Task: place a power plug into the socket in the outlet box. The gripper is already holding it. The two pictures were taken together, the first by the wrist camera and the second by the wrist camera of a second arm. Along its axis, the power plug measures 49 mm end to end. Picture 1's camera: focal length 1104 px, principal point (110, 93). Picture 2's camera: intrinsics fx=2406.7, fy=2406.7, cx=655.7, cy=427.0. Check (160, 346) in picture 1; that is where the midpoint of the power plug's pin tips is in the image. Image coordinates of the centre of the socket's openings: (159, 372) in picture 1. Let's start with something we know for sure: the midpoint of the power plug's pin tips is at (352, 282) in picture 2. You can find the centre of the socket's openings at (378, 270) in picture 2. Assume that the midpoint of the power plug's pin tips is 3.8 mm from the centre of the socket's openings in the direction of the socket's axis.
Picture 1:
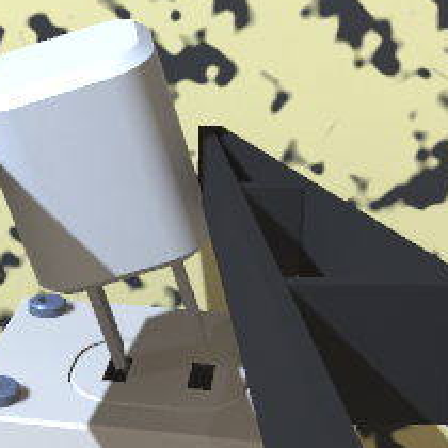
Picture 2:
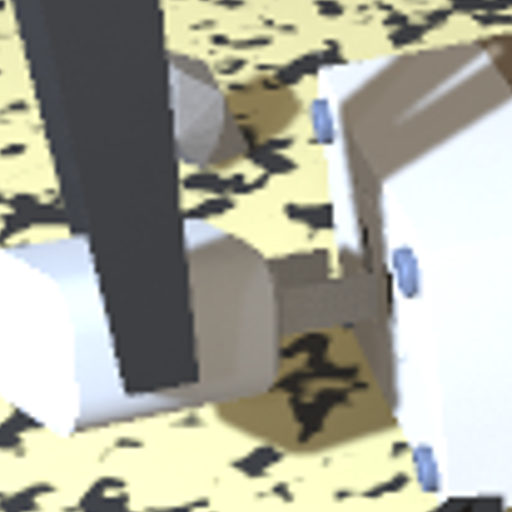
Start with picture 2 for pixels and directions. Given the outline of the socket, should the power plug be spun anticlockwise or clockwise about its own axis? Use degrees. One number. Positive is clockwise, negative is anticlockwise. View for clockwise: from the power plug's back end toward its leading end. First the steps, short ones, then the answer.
Across its leading end, its midline runs from (352, 259) to (353, 303)
Matched to the socket, that would run from (354, 261) to (350, 302)
So it's rolled about 11° anticlockwise
So: 11
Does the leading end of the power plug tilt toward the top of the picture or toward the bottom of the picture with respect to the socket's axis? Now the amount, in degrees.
Down, 1 degree
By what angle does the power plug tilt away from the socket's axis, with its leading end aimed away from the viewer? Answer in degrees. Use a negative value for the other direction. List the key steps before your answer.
If it were straight, the power plug would be seen about 80° from end-on
It's seen about 61° from end-on
Its back end leans 80 - 61 = 19° toward the viewer, so its leading end points away from the viewer
So: 19
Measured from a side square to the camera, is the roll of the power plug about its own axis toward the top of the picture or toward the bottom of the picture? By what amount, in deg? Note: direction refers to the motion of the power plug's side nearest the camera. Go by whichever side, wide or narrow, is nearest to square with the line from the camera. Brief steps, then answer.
Across its leading end, its midline runs from (352, 259) to (353, 303)
Square to the camera, that would run from (348, 259) to (357, 304)
So it's rolled about 20° toward the bottom of the picture
So: Down, 20 degrees
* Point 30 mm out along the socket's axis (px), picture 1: (163, 182)
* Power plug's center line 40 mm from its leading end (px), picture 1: (77, 112)
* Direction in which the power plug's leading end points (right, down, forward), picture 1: [0.30, 0.89, 0.34]
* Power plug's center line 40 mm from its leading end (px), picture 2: (82, 332)
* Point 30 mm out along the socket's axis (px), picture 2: (161, 315)
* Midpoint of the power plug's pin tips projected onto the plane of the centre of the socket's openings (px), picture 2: (379, 276)
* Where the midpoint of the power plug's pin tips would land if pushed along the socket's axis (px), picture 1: (160, 369)
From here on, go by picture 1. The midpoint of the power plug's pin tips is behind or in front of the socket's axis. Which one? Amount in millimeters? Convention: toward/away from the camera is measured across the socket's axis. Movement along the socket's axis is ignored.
Behind, 0.9 mm
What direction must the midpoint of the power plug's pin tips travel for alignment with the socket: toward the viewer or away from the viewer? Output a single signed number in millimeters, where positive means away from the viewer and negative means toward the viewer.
-0.9
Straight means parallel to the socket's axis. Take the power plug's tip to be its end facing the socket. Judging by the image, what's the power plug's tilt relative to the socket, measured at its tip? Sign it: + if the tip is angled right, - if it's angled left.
18°
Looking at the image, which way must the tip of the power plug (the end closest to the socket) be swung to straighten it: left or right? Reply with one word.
left
